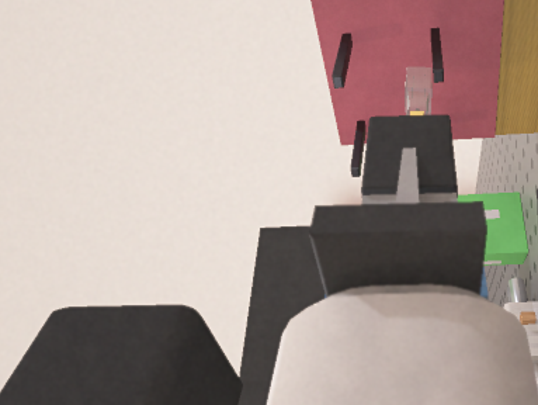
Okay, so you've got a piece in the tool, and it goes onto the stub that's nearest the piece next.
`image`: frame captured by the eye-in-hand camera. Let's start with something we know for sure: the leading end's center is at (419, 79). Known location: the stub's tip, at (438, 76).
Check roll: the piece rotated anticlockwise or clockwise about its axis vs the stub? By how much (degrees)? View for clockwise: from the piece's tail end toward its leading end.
4° clockwise
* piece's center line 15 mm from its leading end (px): (418, 101)
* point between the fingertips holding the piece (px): (411, 152)
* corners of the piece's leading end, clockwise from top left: (406, 66), (432, 66), (431, 92), (406, 92)
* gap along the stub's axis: 1.7 mm
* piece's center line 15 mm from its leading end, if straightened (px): (419, 101)
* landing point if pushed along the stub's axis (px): (419, 77)
